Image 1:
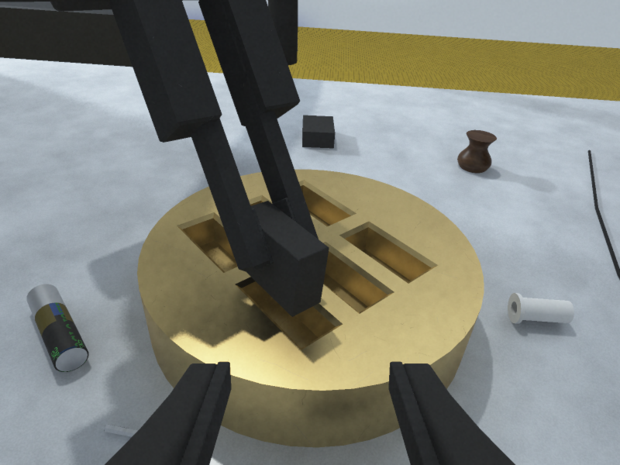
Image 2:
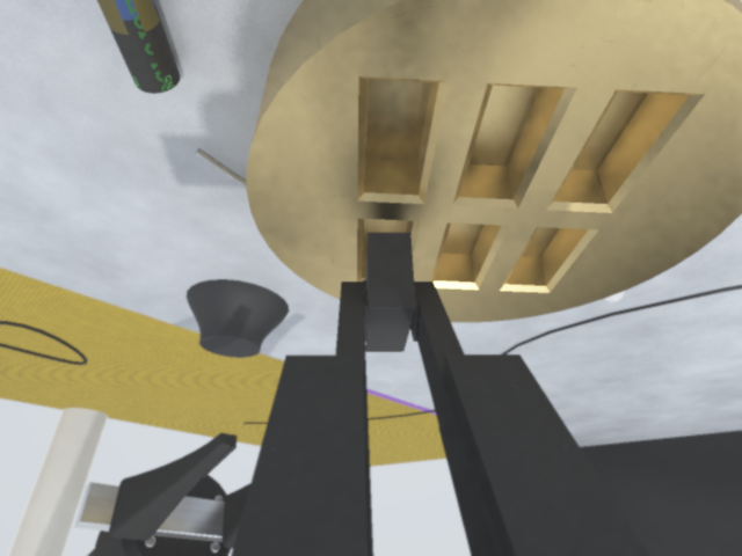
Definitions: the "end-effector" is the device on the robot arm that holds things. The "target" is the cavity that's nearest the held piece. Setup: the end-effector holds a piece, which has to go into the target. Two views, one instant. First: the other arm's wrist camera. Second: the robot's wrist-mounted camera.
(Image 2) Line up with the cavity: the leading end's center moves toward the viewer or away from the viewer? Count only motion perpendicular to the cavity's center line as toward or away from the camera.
away

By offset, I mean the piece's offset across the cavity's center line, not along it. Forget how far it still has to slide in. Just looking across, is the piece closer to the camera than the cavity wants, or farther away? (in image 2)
closer

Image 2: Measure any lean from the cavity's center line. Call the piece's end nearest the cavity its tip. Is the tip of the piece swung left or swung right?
It's swung left.

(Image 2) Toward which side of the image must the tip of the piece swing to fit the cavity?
Right
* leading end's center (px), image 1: [277, 282]
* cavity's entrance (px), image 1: [286, 303]
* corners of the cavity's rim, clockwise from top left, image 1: [241, 284], [274, 269], [336, 323], [301, 344]
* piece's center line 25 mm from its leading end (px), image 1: [281, 234]
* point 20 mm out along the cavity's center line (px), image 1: [287, 267]
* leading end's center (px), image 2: [385, 261]
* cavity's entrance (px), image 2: [385, 256]
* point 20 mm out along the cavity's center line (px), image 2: [384, 301]
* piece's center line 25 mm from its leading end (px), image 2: [387, 323]
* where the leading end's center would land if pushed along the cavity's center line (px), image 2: [386, 246]
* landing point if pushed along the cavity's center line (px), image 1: [277, 294]
